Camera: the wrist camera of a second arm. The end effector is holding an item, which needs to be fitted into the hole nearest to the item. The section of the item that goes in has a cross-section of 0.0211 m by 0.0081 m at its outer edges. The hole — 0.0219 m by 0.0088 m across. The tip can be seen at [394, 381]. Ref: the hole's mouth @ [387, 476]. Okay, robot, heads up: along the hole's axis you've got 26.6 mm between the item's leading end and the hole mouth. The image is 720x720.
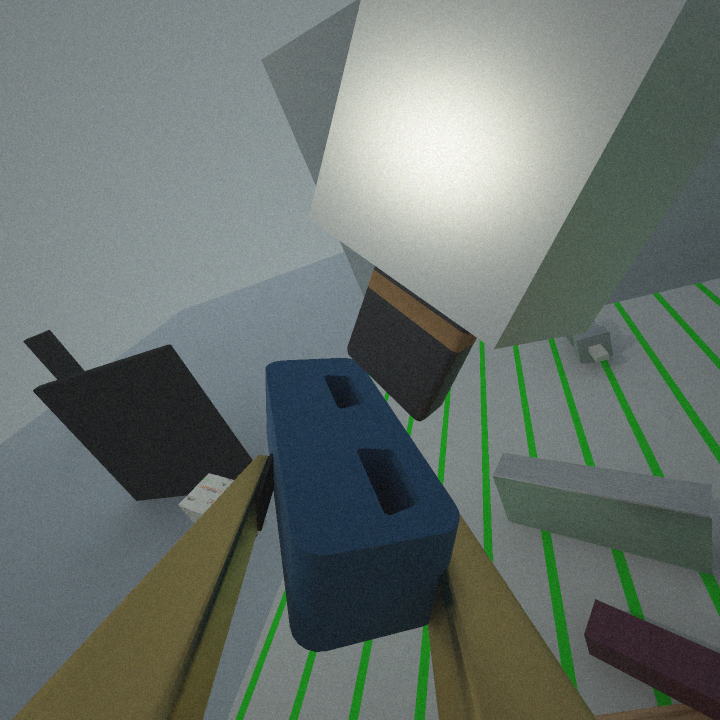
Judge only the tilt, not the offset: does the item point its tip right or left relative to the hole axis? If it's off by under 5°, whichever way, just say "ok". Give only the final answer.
Left
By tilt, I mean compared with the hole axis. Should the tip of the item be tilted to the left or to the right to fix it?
The tip should be tilted to the right.
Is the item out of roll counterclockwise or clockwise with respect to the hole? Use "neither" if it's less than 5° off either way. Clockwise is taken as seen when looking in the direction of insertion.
Counterclockwise
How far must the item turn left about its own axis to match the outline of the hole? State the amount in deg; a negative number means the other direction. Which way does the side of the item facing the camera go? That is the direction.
24
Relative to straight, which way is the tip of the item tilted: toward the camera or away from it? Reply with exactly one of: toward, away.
away
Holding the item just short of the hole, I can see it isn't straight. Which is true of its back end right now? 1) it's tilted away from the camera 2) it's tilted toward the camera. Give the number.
2
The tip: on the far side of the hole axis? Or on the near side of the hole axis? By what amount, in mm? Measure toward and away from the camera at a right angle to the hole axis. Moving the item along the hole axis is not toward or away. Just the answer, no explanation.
6.9 mm to the near side
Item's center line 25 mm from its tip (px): [450, 249]
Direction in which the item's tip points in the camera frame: [-0.30, 0.82, 0.48]
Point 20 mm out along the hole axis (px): [397, 396]
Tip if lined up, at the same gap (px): [401, 366]
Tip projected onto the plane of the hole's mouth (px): [380, 497]
